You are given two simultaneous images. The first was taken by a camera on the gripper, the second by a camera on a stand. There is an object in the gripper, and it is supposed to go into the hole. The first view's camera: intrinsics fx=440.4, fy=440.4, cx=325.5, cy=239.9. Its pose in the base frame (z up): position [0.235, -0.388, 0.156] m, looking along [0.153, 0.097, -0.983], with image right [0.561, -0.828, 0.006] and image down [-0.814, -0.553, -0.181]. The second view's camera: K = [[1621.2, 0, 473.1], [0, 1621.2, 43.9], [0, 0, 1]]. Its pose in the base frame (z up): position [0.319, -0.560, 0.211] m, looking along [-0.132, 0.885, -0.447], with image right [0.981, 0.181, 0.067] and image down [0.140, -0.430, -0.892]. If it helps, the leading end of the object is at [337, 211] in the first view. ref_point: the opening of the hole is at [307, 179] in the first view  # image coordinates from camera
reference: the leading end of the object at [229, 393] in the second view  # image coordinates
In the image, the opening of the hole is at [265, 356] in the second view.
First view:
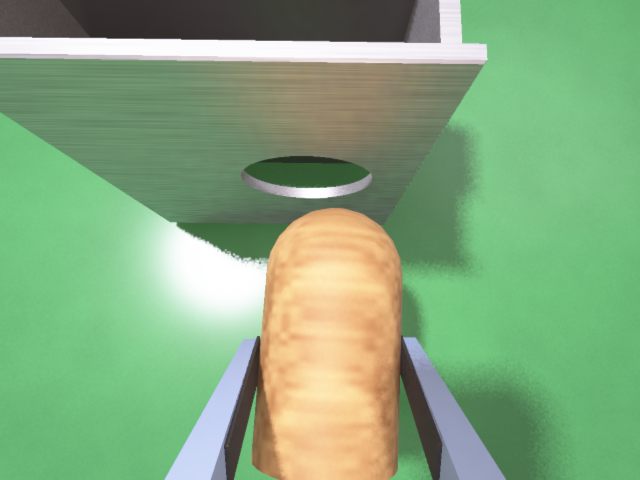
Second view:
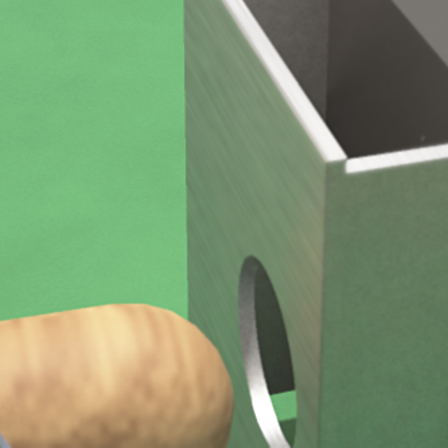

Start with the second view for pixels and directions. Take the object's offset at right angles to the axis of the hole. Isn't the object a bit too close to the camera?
Yes
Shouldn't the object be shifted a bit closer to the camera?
No
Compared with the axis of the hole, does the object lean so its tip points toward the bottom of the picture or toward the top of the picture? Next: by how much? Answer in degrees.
Down, 2 deg
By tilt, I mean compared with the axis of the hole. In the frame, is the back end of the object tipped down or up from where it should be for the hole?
up
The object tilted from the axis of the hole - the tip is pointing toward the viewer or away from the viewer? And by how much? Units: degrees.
Toward, 2 deg
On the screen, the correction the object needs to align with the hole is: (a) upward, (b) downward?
(a) upward
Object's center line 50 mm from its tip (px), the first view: [325, 435]
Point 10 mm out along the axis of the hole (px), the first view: [306, 220]
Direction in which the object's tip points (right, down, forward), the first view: [0.06, -0.98, 0.18]
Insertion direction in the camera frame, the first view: [0.01, -0.98, 0.18]
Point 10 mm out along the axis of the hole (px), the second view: [202, 368]
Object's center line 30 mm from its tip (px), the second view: [21, 429]
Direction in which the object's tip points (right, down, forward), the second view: [0.93, -0.10, 0.34]
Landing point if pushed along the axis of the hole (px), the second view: [279, 382]
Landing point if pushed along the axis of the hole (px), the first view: [337, 179]
